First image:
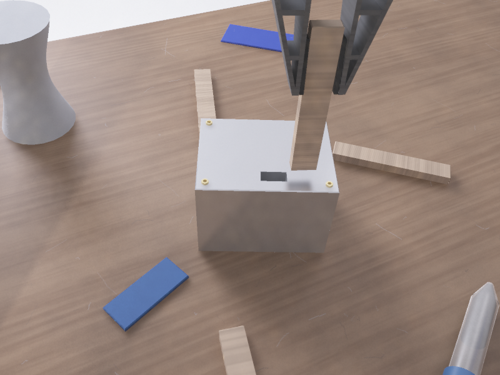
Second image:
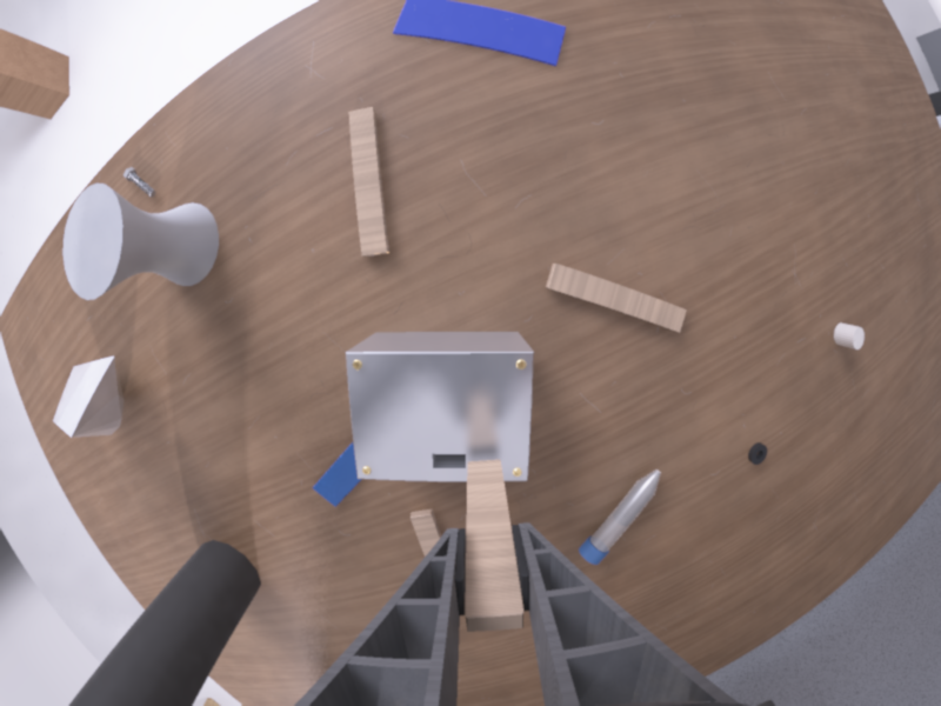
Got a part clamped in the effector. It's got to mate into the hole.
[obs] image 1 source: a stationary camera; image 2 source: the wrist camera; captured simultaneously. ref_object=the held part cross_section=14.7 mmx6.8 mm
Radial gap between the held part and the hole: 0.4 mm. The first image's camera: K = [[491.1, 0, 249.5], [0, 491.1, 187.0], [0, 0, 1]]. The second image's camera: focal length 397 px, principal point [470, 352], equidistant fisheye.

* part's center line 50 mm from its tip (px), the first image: [314, 96]
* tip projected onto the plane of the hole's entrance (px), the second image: [483, 459]
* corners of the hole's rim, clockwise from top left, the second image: [432, 453], [465, 454], [465, 468], [432, 468]
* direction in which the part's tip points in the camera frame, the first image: [-0.04, 0.68, 0.74]

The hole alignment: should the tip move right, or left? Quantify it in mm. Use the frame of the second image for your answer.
left, 16.2 mm

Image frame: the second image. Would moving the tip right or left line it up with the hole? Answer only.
left
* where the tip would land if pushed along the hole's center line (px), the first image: [301, 175]
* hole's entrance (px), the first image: [273, 176]
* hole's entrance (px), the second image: [449, 461]
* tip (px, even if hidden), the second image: [484, 466]

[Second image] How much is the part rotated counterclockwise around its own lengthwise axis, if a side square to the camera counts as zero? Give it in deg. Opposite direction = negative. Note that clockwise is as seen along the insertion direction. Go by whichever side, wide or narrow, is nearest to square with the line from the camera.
0

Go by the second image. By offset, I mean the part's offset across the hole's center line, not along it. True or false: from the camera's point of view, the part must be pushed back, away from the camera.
True
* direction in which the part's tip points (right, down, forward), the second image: [0.00, -0.20, 0.98]
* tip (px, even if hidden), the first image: [302, 166]
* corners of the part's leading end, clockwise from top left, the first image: [290, 163], [313, 162], [315, 169], [291, 170]

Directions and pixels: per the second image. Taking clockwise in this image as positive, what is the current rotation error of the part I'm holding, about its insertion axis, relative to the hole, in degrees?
-4°

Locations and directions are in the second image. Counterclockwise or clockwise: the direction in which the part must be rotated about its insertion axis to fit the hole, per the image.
clockwise
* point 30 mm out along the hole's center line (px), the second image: [445, 494]
